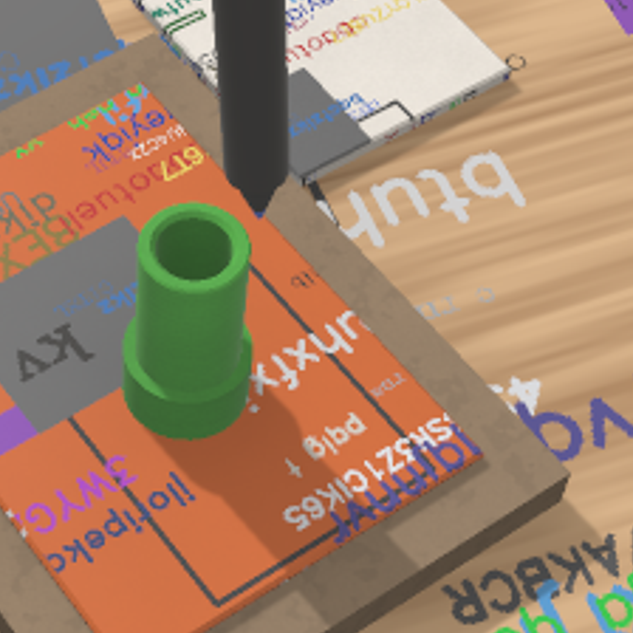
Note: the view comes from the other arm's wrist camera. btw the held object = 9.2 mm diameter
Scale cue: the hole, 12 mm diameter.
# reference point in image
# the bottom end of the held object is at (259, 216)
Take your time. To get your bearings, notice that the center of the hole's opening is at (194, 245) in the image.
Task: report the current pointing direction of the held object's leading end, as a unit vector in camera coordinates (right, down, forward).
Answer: [0.13, 0.55, 0.82]
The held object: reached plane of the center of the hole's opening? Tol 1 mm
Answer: no
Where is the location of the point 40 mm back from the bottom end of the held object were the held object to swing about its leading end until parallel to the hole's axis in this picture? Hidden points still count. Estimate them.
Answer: (278, 28)
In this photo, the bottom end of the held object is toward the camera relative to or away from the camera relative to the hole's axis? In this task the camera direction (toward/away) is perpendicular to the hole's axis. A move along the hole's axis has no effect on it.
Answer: toward
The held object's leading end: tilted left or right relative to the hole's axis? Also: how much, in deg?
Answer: right, 5 degrees
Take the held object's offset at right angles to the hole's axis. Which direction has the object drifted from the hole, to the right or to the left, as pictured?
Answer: It has drifted to the right.
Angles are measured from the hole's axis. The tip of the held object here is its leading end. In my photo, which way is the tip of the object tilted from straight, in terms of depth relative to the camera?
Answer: Away from the camera
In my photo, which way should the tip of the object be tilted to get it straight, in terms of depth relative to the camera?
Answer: Toward the camera
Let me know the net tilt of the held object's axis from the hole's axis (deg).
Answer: 6 degrees
